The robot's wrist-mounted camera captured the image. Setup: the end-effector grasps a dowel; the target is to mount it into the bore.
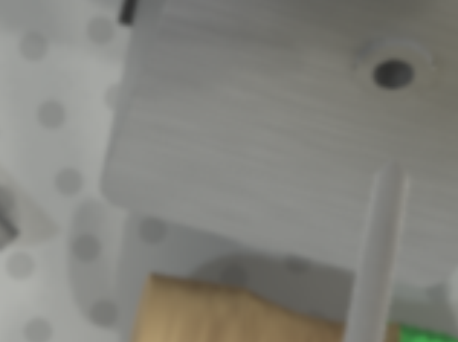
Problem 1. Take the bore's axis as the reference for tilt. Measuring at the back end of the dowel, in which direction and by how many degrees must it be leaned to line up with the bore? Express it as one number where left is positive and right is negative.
-8°
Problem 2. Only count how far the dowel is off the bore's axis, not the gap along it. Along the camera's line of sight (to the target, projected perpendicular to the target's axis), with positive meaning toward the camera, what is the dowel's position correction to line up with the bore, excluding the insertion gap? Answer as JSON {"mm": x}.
{"mm": -2}
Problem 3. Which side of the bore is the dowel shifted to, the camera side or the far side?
The camera side, 2 mm.
